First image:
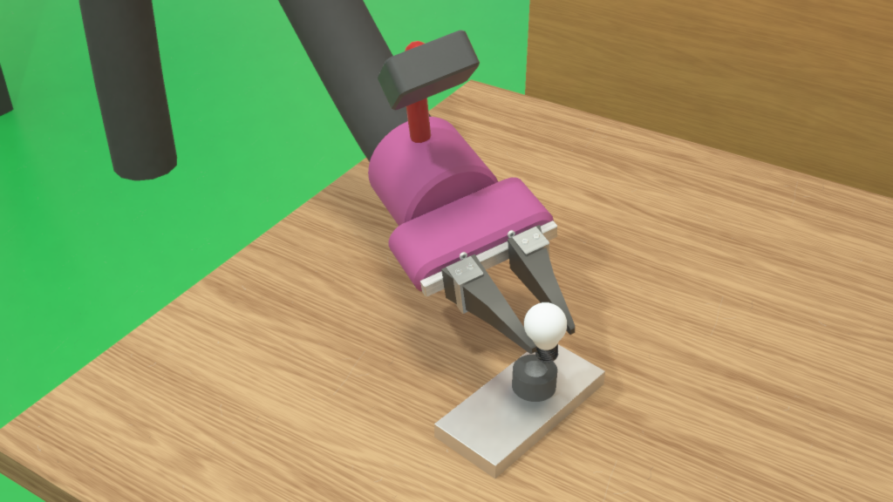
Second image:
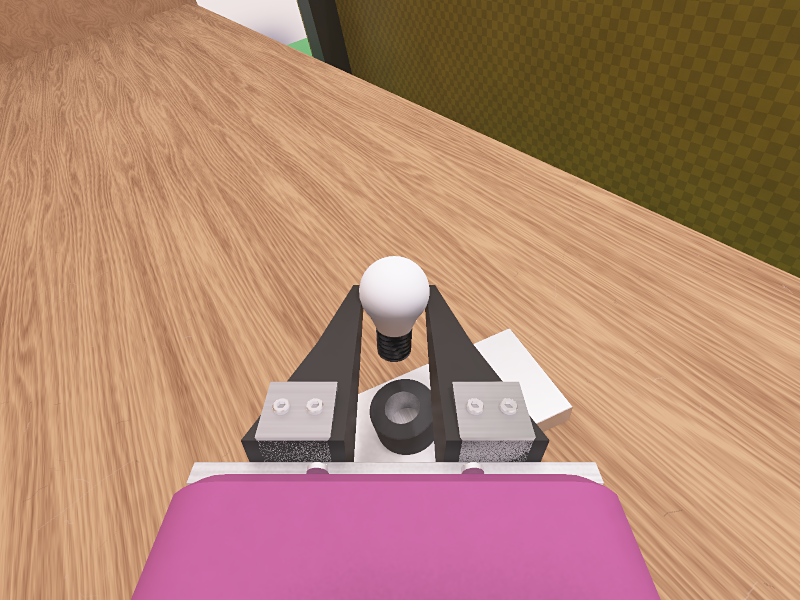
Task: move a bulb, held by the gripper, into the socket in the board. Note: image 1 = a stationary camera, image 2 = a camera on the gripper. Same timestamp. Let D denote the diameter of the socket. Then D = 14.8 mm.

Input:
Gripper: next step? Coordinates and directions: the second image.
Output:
Swing the bulb's top 12° left and 5° towards the camera, pivoting on its lower end. Move the bulb 4 mm left and 12 mm towards the camera. Then slide it straight in.
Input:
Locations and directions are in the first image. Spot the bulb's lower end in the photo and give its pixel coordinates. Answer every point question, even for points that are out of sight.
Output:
[546, 354]
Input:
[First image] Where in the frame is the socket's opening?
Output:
[535, 368]
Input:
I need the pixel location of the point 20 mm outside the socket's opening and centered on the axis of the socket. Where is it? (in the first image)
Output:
[536, 344]
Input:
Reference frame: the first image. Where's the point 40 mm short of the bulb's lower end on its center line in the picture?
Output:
[545, 312]
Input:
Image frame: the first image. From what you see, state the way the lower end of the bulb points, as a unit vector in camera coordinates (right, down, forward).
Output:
[0.10, 0.67, 0.73]
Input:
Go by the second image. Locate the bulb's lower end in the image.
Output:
[394, 350]
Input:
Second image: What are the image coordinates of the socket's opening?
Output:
[402, 407]
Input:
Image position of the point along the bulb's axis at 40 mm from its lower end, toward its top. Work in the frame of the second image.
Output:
[394, 267]
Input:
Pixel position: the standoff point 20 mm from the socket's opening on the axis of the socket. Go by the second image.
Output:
[393, 381]
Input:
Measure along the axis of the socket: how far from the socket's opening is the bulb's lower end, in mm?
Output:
23 mm
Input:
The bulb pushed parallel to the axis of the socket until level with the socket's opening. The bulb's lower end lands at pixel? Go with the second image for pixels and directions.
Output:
[403, 380]
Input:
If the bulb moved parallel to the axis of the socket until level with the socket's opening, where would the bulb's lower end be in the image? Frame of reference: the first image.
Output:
[544, 381]
